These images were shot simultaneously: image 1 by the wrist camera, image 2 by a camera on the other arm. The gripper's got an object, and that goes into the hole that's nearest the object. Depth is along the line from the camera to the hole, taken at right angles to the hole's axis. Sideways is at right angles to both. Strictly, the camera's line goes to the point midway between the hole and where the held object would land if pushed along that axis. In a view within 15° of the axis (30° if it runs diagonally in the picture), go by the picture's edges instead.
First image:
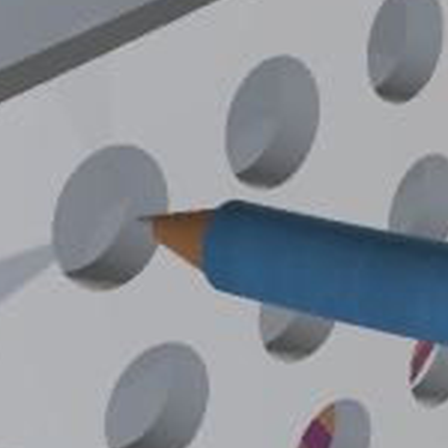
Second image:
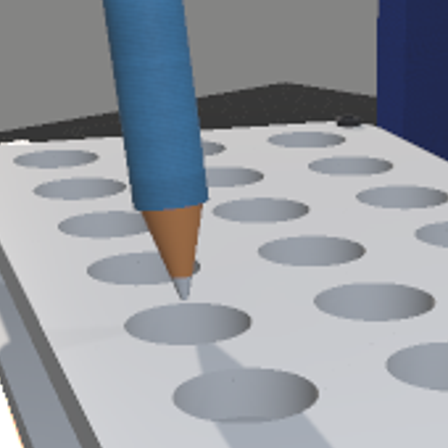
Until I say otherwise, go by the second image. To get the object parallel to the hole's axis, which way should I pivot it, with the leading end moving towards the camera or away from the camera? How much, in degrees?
Away, 6 degrees
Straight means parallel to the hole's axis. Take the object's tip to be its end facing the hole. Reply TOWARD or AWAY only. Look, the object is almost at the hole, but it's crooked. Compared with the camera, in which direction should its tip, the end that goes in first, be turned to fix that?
AWAY
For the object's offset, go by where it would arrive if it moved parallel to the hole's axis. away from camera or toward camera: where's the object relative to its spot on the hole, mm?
away from camera, 1 mm
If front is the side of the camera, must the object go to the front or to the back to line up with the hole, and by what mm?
To the front, 1 mm.
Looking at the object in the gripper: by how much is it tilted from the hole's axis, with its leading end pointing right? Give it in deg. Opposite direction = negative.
5
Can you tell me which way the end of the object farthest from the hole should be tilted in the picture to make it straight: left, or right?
Right
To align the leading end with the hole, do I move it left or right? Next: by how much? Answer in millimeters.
0 mm
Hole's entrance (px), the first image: (112, 218)
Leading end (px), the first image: (138, 221)
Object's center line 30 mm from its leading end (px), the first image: (359, 275)
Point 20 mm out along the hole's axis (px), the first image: (237, 275)
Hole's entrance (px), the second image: (188, 323)
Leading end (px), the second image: (184, 299)
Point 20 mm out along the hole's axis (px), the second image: (181, 182)
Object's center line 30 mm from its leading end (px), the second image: (153, 79)
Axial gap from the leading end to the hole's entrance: 3 mm
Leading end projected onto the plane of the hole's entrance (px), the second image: (185, 320)
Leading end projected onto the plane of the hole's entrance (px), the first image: (120, 213)
